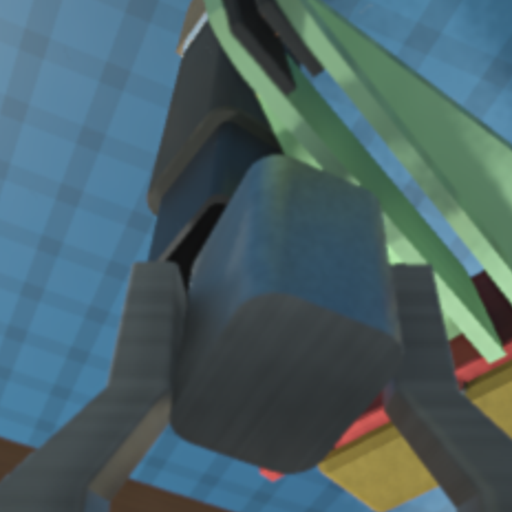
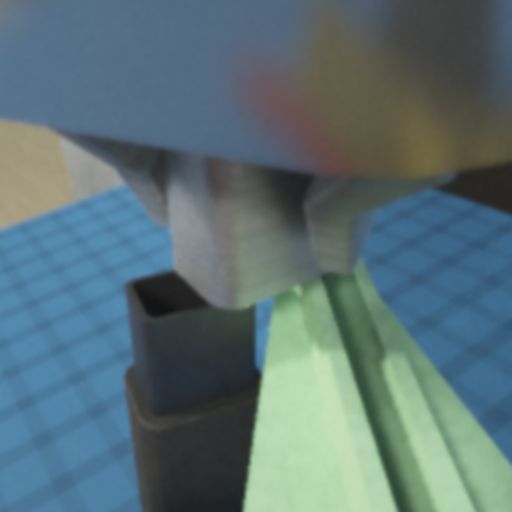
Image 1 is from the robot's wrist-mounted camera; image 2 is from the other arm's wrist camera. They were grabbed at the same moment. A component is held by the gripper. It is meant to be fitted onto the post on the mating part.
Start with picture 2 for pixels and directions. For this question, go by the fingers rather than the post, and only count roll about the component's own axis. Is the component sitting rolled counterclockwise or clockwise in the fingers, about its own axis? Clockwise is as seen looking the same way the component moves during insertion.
clockwise

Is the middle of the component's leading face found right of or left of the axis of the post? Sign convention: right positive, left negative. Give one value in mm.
14

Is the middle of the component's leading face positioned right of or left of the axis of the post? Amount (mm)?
right, 14 mm

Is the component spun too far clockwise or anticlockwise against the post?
anticlockwise

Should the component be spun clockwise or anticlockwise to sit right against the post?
clockwise
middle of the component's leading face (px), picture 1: [284, 243]
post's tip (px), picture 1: [215, 261]
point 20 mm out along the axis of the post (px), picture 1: [206, 345]
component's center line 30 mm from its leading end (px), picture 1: [281, 390]
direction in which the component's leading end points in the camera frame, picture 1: [0.05, -0.54, 0.84]
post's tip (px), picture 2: [189, 287]
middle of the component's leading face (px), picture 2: [257, 262]
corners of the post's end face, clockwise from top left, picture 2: [122, 281], [227, 256], [260, 294], [143, 325]
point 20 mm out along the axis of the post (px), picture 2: [184, 199]
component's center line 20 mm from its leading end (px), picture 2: [255, 170]
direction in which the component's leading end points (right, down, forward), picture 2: [0.09, 0.88, 0.47]
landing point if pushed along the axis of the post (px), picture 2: [257, 284]
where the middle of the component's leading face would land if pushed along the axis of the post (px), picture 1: [284, 223]

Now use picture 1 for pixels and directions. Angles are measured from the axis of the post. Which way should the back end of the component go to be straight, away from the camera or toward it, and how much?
Toward the camera, 2 degrees.

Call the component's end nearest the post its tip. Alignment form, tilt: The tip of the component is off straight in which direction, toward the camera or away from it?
The tip is off straight by 2° toward the camera.
